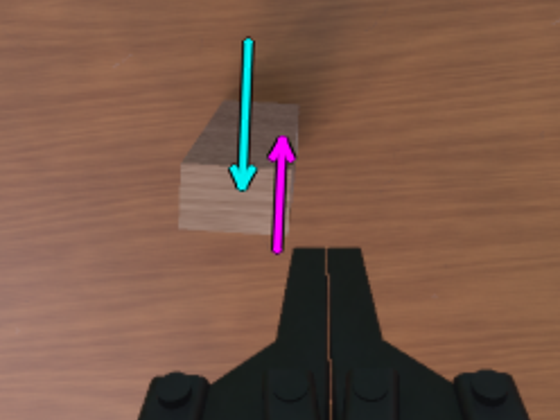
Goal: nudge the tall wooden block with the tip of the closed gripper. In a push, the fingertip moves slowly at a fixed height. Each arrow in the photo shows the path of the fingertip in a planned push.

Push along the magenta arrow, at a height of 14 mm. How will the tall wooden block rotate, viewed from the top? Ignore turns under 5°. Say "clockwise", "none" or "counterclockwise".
counterclockwise

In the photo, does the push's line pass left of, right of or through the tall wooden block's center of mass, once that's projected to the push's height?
Right of it

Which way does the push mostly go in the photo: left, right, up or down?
up

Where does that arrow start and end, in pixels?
From (277, 250) to (282, 140)
